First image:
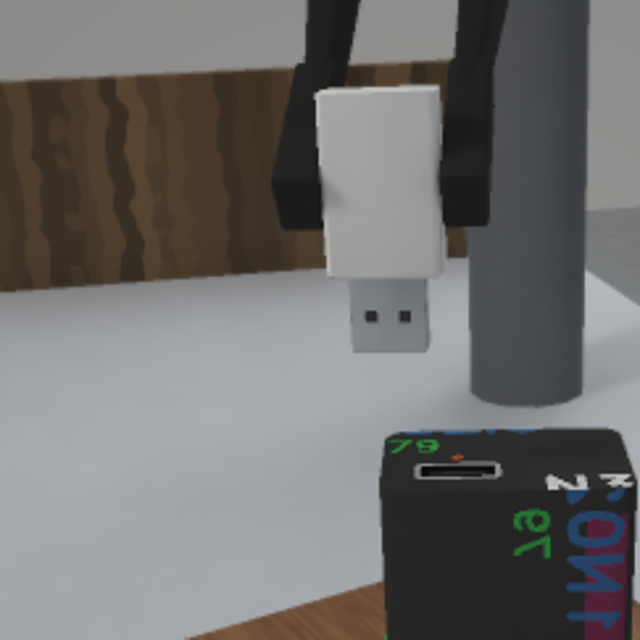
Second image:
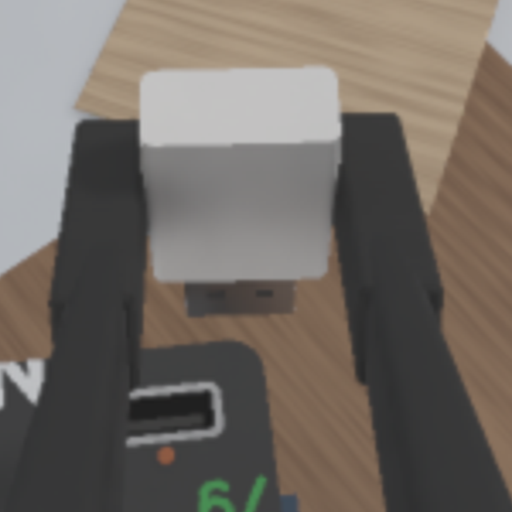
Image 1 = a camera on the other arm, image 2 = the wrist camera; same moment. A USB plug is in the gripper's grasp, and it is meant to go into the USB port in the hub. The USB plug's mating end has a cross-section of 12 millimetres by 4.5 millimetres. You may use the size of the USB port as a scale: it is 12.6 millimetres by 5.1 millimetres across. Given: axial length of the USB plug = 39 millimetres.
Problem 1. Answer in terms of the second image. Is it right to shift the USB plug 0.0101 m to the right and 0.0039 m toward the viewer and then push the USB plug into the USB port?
No. That move goes the wrong way. Roll the USB plug 4 degrees anticlockwise, as seen from its rear end. Shift the USB plug 0.0101 m to the left and 0.0039 m toward the viewer. Then guide it straight in.
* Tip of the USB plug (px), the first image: [391, 347]
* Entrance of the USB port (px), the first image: [457, 470]
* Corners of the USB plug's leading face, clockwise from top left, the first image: [356, 343], [430, 342], [428, 351], [352, 352]
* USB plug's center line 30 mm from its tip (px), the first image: [381, 154]
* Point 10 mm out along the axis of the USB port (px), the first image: [456, 415]
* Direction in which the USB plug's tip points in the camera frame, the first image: [0.04, 0.92, 0.39]
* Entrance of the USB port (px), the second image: [162, 414]
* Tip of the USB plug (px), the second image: [239, 298]
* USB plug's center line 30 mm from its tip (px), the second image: [239, 159]
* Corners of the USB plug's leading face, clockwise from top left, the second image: [185, 281], [292, 278], [294, 315], [185, 318]
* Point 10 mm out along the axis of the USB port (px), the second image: [158, 383]
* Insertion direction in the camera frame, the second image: [0.01, 0.54, 0.84]
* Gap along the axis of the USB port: 0.0230 m
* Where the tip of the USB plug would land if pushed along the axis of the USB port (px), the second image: [241, 376]
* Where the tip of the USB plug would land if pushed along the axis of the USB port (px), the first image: [397, 480]
